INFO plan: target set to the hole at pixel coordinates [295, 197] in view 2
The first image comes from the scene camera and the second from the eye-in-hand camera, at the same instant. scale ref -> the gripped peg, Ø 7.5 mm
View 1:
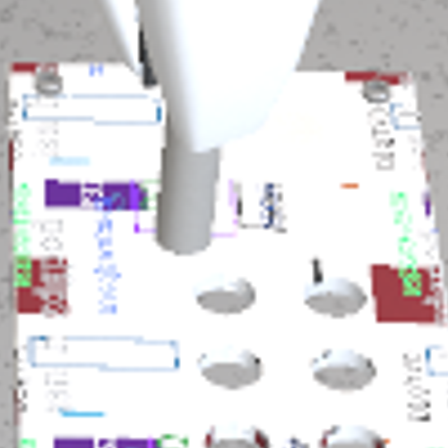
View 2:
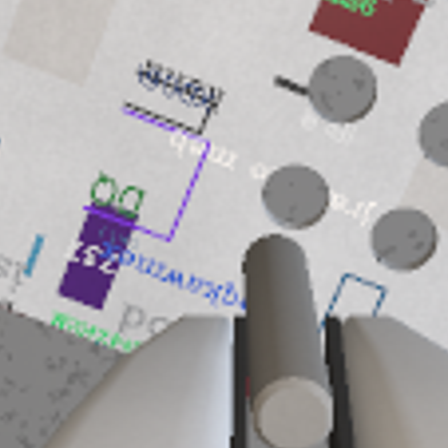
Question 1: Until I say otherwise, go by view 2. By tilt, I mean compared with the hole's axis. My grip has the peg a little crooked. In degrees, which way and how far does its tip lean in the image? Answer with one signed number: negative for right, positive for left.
2°
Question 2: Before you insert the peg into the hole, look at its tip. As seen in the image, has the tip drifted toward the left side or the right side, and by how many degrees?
The left side, 2 degrees
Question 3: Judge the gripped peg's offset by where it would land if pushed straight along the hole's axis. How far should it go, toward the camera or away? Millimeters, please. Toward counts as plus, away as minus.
+5.2 mm
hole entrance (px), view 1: (224, 293)
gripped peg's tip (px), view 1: (182, 240)
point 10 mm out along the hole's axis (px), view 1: (229, 234)
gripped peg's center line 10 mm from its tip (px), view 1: (188, 180)
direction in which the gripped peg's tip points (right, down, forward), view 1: [-0.06, 0.80, 0.59]
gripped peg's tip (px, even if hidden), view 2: (274, 262)
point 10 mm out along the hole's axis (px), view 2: (297, 223)
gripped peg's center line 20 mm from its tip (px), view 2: (282, 328)
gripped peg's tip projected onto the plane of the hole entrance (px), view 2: (273, 239)
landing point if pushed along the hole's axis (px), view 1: (178, 290)
